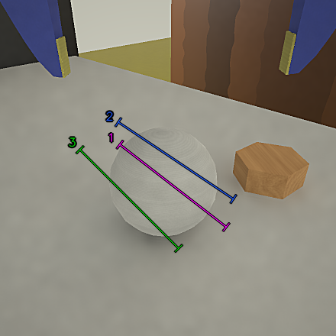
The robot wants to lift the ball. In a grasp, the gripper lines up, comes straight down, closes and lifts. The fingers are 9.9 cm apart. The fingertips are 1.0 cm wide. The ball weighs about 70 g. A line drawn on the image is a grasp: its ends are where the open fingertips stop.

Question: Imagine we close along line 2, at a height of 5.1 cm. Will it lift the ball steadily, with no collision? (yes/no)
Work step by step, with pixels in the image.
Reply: Open fingertips: [118, 122] and [233, 199]
Way in: clear.
The fingers overlap it by 1.0 cm from their tips.
They meet a corner or a slope.
That's too steep for friction to hold.
Answer: no
